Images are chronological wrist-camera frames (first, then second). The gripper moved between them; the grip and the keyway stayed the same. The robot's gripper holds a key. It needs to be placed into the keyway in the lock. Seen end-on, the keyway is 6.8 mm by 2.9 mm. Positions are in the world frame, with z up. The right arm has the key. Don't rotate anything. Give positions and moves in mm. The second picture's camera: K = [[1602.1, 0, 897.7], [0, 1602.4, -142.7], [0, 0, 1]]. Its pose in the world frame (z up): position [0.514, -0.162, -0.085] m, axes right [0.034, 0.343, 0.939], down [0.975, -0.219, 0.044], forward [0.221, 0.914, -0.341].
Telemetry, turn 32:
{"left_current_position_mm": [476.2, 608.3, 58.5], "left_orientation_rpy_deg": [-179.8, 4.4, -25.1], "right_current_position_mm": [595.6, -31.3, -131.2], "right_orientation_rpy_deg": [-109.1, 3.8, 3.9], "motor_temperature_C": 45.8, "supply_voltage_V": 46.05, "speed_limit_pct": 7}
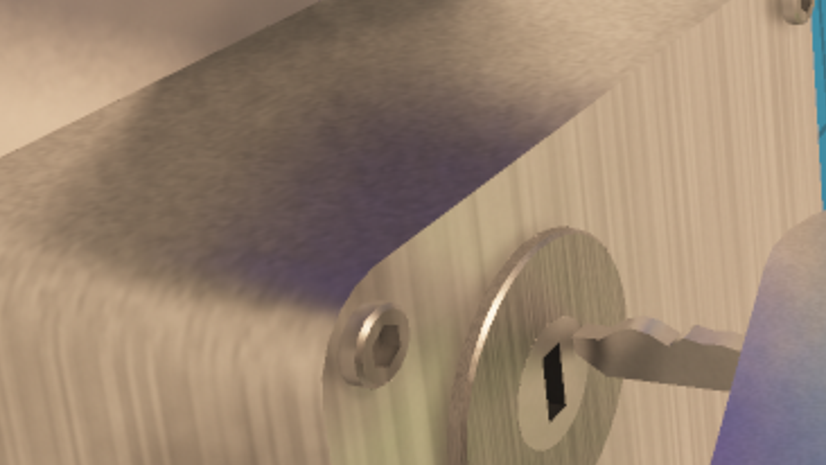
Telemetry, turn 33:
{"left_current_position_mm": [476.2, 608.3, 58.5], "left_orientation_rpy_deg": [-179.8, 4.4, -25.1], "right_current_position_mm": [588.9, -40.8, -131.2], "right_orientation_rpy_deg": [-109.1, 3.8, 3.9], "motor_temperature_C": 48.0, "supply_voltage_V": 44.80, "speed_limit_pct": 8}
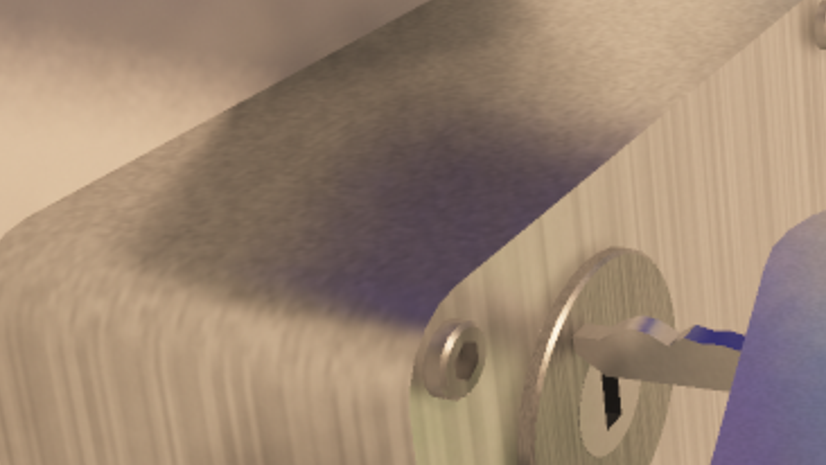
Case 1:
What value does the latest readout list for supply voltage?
44.80 V
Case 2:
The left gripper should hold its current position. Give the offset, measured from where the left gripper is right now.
[0.0, 0.0, 0.0]
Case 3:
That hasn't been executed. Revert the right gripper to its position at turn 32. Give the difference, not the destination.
[6.7, 9.5, 0.0]
